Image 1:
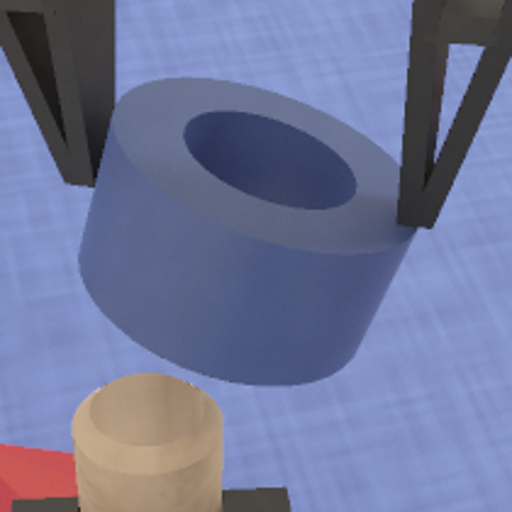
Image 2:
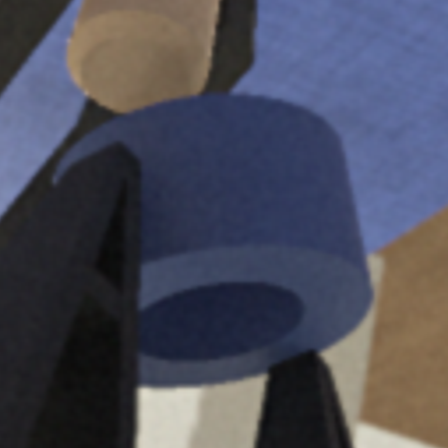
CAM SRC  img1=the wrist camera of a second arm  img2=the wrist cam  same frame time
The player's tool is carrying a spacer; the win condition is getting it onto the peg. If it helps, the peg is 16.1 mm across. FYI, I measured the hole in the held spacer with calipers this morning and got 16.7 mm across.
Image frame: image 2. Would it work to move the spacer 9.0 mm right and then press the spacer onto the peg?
Not yet. That move goes the wrong way. Tilt the spacer's rear end 13° left and 9° toward the camera, pivoting on its leading end. Move the spacer 9.0 mm left. Then push it straight on.
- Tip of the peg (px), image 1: (147, 408)
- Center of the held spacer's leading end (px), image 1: (223, 288)
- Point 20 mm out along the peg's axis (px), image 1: (140, 241)
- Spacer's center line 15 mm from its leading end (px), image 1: (270, 158)
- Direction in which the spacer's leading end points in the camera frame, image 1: [-0.29, 0.73, 0.63]
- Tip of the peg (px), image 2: (134, 76)
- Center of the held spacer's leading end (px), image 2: (201, 175)
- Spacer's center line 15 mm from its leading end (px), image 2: (216, 322)
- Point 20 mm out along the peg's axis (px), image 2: (98, 227)
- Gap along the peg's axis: 12.1 mm
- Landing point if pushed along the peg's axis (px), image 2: (214, 89)
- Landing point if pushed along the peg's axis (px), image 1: (221, 382)
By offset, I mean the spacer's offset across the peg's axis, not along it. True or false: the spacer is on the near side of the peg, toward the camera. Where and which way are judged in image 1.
False
